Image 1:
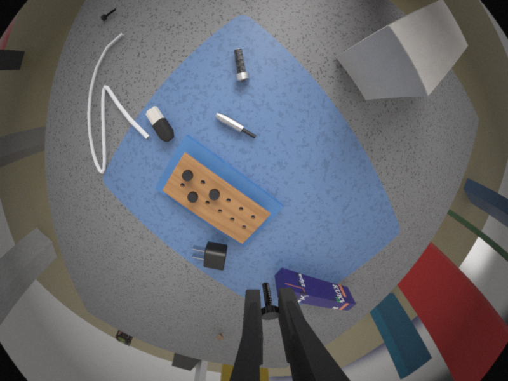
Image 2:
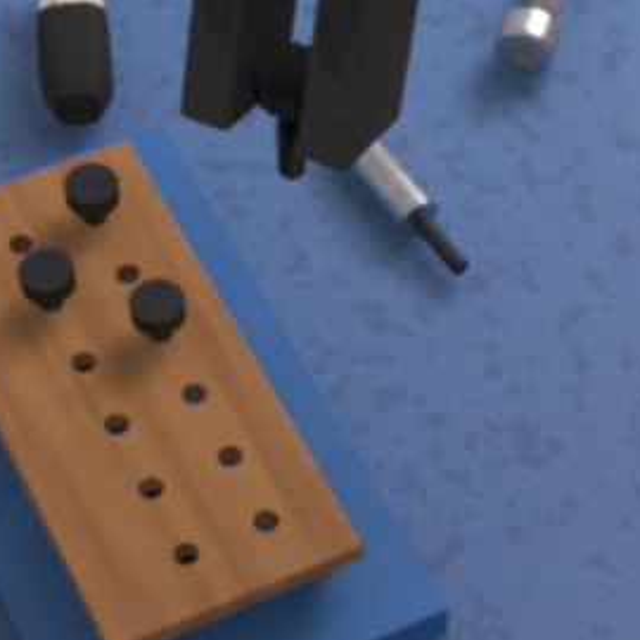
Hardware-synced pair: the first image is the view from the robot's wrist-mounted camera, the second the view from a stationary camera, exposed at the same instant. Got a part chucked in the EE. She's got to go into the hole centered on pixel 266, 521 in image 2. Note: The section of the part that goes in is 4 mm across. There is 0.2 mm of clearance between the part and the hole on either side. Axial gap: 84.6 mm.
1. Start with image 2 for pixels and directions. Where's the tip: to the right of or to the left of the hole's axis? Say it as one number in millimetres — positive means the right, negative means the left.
+6.8
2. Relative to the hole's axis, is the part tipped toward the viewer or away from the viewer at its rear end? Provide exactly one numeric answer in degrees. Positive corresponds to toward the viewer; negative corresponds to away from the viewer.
+5
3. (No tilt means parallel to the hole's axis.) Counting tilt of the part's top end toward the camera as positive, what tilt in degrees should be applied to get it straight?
-5°
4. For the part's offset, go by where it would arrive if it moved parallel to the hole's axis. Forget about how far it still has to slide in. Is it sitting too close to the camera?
No
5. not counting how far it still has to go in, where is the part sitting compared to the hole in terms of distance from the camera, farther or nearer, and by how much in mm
farther, 1.1 mm
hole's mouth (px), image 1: (253, 217)
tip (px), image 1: (265, 284)
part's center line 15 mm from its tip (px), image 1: (269, 306)
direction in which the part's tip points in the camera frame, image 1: [-0.08, -0.43, 0.90]
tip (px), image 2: (291, 168)
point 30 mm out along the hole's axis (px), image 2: (258, 414)
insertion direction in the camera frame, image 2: [-0.02, 0.52, 0.86]
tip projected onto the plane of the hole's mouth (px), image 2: (307, 513)
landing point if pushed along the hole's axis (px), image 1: (258, 213)
